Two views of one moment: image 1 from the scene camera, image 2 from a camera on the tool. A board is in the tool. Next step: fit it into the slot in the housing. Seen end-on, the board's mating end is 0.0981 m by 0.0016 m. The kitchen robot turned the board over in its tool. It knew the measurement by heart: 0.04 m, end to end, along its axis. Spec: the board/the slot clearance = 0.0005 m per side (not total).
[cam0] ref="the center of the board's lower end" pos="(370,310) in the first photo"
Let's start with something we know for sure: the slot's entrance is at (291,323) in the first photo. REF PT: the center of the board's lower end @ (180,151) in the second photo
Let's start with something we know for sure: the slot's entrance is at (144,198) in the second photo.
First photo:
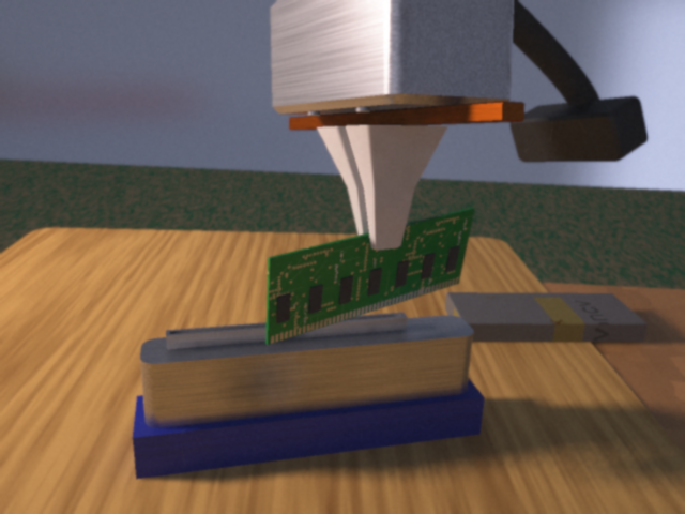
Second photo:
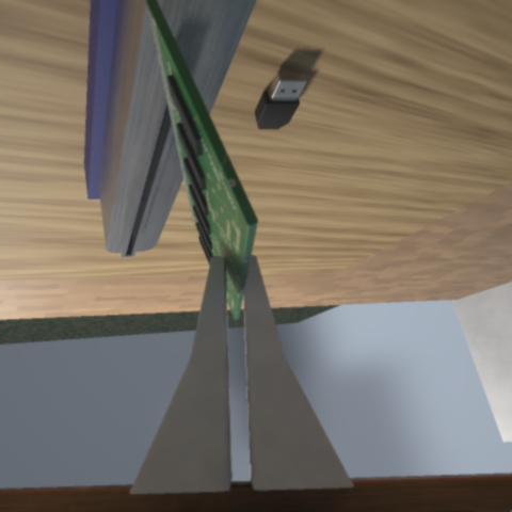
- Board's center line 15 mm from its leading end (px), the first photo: (374,281)
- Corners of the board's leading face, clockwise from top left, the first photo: (271,341), (452,283), (454,285), (273,343)
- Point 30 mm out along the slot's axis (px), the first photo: (291,256)
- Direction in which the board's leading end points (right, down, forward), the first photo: [-0.09, 0.85, 0.52]
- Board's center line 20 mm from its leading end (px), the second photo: (210,219)
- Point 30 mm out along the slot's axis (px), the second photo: (158,286)
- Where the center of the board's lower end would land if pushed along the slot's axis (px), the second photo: (177,135)
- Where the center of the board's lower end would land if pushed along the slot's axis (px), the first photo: (370,321)
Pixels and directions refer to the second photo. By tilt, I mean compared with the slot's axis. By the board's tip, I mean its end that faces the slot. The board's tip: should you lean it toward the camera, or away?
away
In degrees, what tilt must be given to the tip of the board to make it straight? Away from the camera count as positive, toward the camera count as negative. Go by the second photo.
+3°
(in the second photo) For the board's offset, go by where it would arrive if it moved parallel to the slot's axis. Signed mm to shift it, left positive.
12.3 mm
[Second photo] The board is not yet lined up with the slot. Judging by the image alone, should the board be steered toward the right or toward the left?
Toward the left
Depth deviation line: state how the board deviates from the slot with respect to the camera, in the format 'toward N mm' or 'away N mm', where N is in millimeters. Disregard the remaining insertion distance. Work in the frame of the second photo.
toward 31.5 mm
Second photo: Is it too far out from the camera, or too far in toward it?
Too far in toward the camera, 31.5 mm.
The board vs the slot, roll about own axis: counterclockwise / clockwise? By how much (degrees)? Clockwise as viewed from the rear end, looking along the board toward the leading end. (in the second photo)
19 deg counterclockwise
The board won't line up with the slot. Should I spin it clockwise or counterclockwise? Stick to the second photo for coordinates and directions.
Spin it 19° clockwise.
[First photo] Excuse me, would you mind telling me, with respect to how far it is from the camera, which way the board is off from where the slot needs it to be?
Too far from the camera
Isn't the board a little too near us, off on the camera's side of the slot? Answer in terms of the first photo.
No
